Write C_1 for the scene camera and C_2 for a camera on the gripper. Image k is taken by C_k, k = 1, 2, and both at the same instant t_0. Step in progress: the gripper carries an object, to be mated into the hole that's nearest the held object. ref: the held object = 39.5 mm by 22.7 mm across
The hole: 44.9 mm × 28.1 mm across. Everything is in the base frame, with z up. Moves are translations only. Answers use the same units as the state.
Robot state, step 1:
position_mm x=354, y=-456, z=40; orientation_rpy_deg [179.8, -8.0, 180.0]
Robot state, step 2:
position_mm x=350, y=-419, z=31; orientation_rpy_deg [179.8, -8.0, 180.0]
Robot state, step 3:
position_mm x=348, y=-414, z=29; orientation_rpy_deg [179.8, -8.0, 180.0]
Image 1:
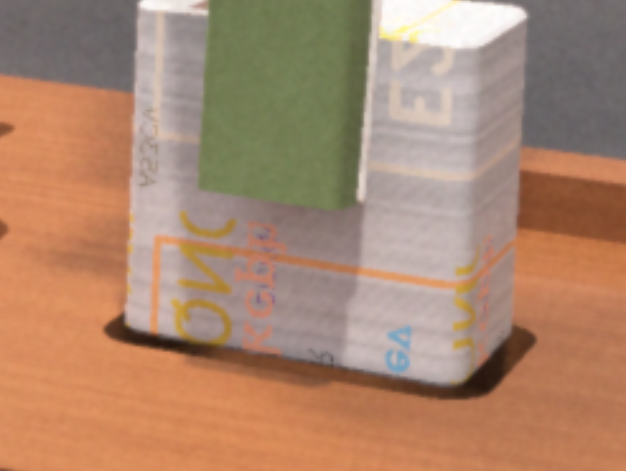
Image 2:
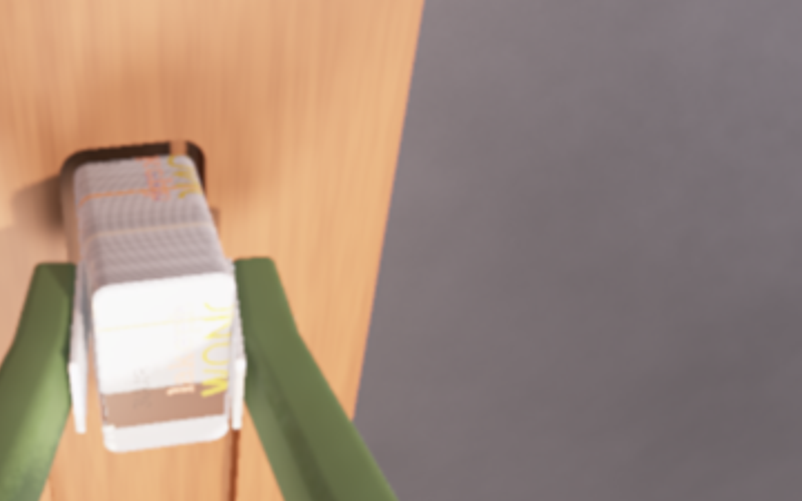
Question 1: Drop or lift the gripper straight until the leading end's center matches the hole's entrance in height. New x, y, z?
x=348, y=-414, z=29

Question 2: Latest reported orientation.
[179.8, -8.0, 180.0]
